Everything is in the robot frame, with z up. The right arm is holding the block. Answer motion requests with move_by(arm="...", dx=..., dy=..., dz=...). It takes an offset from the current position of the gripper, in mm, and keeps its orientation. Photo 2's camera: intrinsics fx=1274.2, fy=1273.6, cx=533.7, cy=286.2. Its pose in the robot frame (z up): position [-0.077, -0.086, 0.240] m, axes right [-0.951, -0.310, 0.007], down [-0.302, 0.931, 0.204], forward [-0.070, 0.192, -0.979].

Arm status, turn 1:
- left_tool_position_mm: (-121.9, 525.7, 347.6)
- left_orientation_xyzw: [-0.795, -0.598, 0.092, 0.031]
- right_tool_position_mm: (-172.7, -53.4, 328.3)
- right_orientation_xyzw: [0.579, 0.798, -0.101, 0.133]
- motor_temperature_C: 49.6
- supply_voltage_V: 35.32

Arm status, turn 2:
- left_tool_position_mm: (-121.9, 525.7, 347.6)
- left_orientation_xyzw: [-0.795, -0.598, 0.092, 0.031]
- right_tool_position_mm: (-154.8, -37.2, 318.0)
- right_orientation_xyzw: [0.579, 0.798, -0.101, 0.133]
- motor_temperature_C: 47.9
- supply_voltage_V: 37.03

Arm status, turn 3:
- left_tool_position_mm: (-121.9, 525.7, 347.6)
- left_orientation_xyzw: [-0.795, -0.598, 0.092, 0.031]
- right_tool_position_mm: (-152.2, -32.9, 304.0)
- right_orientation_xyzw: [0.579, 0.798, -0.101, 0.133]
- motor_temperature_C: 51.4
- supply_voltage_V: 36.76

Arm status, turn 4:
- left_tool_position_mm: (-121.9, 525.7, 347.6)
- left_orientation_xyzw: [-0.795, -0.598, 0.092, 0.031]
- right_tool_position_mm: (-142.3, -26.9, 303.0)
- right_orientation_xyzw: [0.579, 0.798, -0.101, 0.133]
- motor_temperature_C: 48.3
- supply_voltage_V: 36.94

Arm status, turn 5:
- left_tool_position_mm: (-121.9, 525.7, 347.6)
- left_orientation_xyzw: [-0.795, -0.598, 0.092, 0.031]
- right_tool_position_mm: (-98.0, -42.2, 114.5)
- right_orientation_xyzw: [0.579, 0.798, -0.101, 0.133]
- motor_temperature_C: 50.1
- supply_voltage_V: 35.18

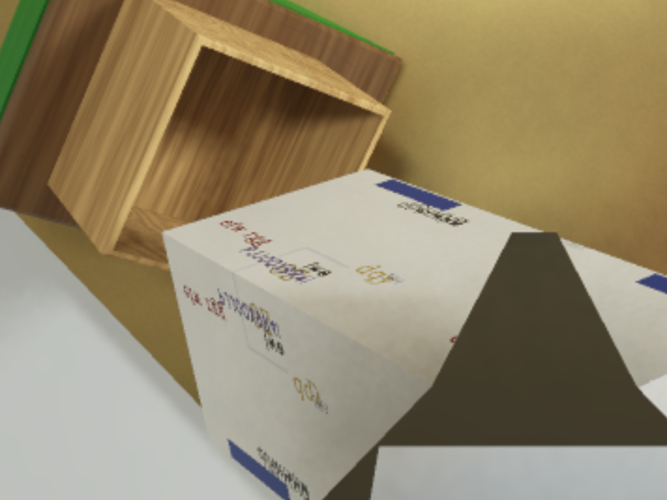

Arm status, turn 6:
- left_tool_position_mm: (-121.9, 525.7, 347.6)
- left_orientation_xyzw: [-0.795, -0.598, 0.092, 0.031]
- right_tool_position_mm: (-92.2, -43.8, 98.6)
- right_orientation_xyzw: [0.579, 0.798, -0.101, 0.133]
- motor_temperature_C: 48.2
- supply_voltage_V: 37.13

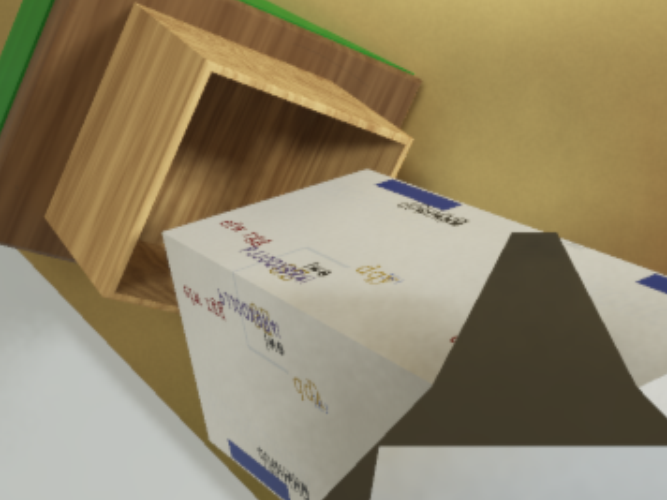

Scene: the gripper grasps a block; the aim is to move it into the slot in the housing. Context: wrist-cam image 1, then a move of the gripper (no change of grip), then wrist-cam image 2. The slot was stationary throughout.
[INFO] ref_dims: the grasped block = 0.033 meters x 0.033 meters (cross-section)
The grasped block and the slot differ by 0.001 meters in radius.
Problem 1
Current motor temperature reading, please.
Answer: 48.2 C
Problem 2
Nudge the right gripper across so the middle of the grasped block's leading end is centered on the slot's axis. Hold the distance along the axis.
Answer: move_by(arm="right", dx=2.0, dy=-10.1, dz=2.7)
